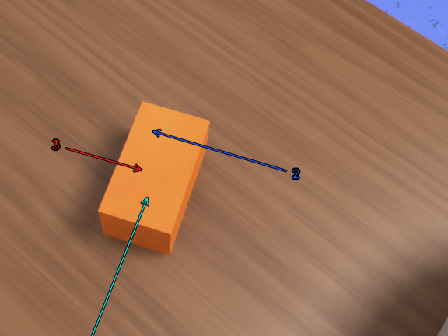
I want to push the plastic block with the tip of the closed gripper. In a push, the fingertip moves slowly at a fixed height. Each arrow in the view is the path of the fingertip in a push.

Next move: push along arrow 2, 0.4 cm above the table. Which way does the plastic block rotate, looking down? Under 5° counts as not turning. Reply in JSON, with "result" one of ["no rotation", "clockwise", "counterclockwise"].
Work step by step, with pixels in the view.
The push goes from (285, 170) to (153, 131).
In the view, it goes mostly left.
The center of mass is at (156, 178). Projected to the push's height, it's at (156, 186).
The push's line passes above the center of mass.
Pushing left, above the center of mass, turns it counterclockwise.
Answer: {"result": "counterclockwise"}
